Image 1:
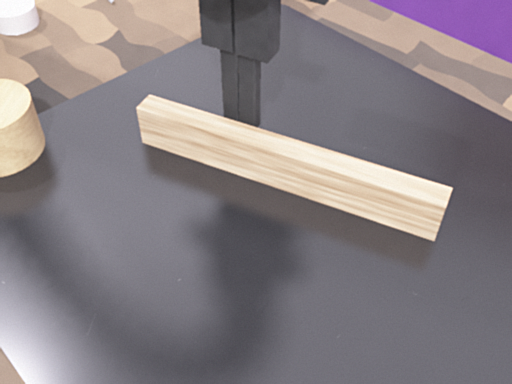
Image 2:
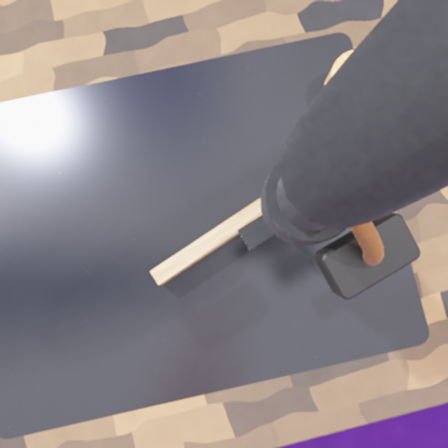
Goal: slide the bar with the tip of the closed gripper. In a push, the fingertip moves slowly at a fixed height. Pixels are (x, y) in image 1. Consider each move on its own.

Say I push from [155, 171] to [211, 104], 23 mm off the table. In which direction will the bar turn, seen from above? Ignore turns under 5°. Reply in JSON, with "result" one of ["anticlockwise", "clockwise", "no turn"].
{"result": "clockwise"}

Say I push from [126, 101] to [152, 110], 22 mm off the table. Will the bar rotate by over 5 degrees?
No.

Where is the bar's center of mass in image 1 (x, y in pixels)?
[282, 163]

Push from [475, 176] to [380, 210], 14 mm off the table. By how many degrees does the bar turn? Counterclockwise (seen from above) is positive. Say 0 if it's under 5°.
-11

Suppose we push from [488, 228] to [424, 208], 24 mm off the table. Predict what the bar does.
It slides along with almost no turn.

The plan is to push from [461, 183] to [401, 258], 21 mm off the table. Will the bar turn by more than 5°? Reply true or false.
true

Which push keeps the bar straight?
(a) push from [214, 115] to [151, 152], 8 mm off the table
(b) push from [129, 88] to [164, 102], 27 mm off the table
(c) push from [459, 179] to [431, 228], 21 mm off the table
(b)
